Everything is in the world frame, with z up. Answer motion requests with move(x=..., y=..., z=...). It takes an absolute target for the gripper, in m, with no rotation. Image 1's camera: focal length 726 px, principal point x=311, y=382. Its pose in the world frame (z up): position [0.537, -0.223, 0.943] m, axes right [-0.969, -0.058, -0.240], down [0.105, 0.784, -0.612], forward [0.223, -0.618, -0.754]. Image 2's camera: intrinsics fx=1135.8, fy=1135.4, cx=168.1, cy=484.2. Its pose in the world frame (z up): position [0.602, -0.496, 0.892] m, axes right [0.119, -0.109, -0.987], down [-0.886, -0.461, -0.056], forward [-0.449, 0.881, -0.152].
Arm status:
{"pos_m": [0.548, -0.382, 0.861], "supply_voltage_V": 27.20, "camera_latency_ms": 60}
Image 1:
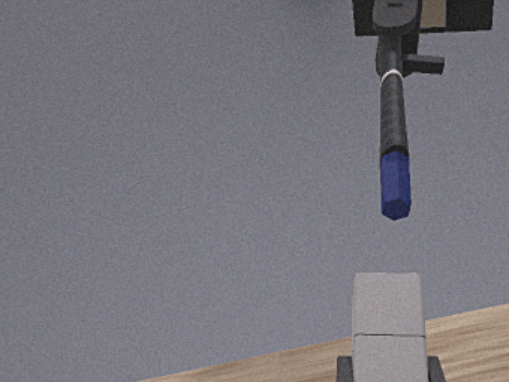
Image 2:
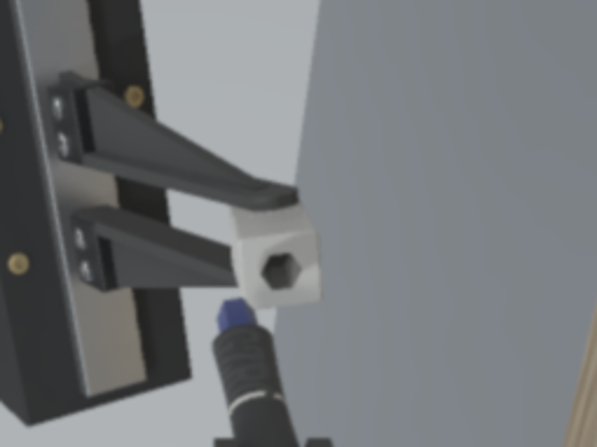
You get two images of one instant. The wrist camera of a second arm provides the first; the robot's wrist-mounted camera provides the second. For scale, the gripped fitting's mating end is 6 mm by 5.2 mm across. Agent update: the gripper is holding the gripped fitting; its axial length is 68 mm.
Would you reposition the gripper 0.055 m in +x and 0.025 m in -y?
move(x=0.603, y=-0.407, z=0.861)
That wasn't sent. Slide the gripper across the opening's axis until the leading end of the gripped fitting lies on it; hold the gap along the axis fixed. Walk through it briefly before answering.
Now at [0.548, -0.382, 0.861]
Move by [0.004, -0.001, -0.008]
x: 0.548 + 0.004 = 0.552
y: -0.382 - 0.001 = -0.383
z: 0.861 - 0.008 = 0.853
=> move(x=0.552, y=-0.383, z=0.853)
